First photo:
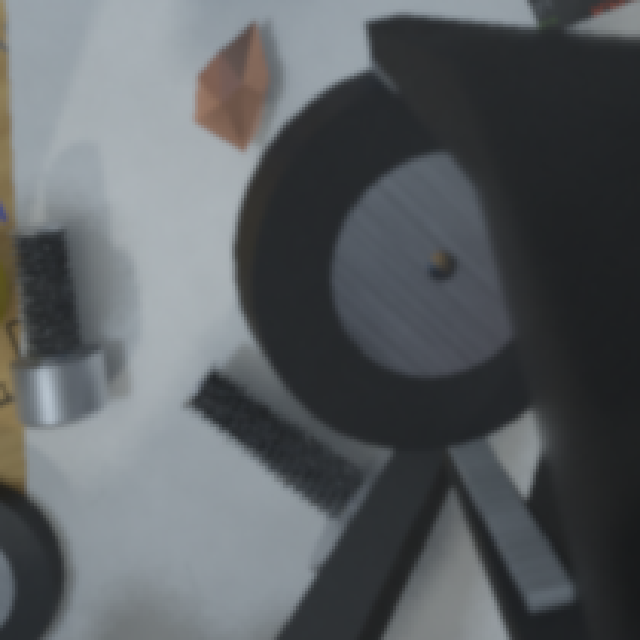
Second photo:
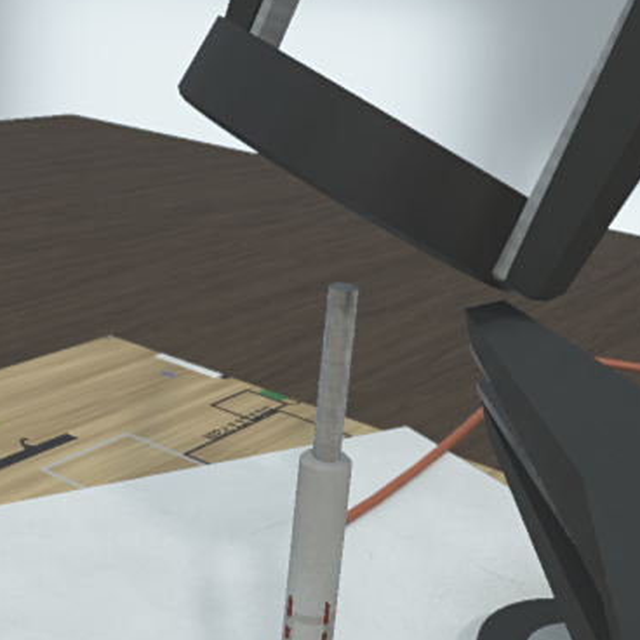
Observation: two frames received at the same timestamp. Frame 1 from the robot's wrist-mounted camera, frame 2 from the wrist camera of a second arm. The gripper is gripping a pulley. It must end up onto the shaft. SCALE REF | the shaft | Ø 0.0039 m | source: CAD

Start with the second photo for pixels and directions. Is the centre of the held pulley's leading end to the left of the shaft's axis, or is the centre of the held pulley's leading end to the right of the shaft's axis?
Left

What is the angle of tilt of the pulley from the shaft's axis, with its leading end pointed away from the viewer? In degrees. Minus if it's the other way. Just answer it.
-7

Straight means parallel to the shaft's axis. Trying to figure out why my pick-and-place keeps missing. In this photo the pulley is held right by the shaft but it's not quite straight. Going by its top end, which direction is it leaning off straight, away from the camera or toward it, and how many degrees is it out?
Away from the camera, 7°

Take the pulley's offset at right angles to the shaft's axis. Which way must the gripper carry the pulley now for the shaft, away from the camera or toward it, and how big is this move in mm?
Toward the camera, 2.0 mm.

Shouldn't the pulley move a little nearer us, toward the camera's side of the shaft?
Yes

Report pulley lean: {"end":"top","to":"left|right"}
{"end":"top","to":"right"}

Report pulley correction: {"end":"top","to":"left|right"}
{"end":"top","to":"left"}
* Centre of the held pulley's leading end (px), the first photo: (409, 241)
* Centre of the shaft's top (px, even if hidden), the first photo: (408, 242)
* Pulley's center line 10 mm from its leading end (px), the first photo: (438, 263)
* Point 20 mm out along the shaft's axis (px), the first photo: (404, 264)
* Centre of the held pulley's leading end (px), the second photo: (346, 190)
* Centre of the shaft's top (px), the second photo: (343, 287)
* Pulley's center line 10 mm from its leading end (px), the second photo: (385, 125)
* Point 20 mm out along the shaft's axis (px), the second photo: (359, 139)
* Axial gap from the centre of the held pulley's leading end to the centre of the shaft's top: 0.0126 m
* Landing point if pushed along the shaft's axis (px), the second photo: (337, 282)
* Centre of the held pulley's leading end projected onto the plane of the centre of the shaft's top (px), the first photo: (411, 229)

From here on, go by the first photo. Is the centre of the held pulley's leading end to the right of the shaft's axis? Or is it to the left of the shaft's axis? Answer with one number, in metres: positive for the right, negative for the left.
0.0004

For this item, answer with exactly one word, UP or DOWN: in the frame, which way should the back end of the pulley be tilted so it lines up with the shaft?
UP

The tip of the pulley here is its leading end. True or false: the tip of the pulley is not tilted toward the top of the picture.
False
